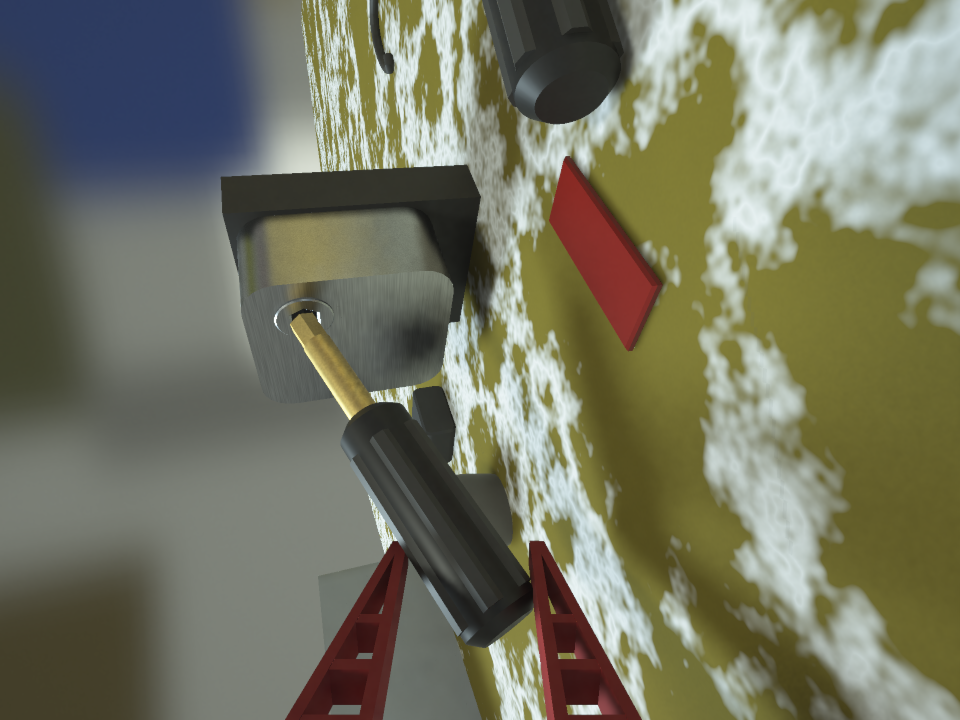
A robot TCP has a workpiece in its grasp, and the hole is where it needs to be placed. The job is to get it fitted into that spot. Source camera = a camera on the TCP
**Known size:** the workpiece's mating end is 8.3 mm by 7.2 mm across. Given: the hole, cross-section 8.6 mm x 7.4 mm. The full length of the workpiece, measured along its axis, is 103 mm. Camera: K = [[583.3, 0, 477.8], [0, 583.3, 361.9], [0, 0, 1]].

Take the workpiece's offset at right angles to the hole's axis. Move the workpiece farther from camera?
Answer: Yes
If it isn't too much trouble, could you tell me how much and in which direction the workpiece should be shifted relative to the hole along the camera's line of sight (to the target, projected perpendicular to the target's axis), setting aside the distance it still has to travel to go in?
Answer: 1 mm away from the camera
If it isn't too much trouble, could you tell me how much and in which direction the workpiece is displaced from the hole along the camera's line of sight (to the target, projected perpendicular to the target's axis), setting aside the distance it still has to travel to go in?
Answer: 1 mm toward the camera
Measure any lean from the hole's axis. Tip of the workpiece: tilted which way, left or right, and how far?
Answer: 20° to the left
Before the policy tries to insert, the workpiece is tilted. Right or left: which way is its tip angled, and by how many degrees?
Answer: Left, 20 degrees
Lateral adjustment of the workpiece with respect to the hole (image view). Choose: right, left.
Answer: Right
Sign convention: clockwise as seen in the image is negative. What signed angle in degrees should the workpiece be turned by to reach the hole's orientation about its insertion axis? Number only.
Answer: -8
